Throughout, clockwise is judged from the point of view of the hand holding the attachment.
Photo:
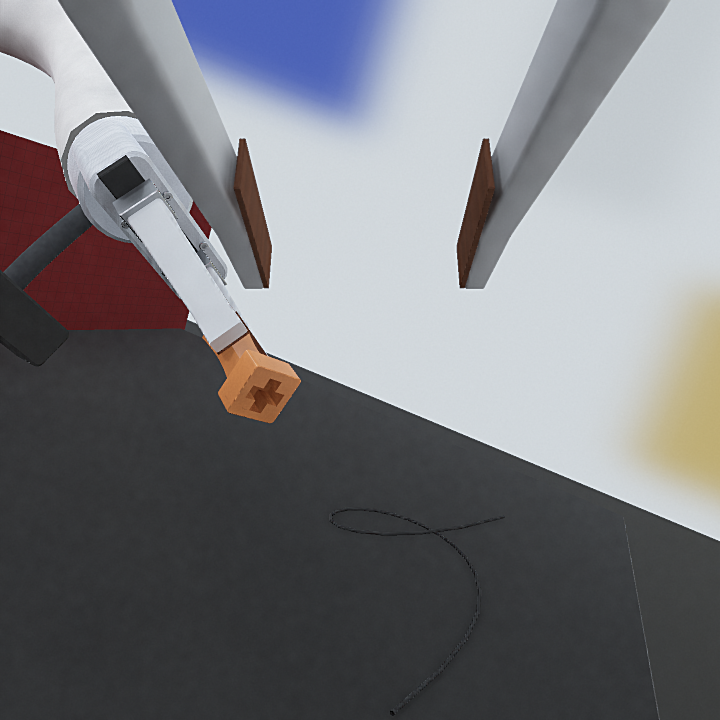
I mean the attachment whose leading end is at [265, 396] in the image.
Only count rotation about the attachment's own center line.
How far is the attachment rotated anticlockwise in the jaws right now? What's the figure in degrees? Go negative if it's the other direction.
-26
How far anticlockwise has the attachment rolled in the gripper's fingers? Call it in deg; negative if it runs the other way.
-26
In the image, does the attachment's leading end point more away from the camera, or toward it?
toward
